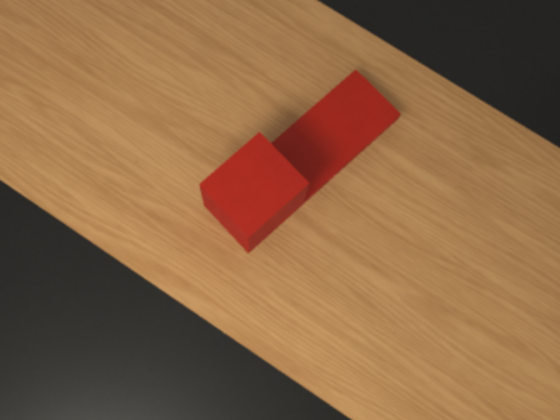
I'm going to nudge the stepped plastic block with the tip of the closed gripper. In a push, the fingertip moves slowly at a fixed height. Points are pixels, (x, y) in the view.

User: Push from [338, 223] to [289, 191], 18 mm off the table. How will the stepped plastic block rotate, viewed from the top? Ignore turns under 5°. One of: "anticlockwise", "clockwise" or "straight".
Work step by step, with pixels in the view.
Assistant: In the view, it goes mostly left.
The center of mass is at [273, 180].
The push's line passes through the center of mass.
Pushing left, through the center of mass, slides it with almost no turn.
Answer: straight
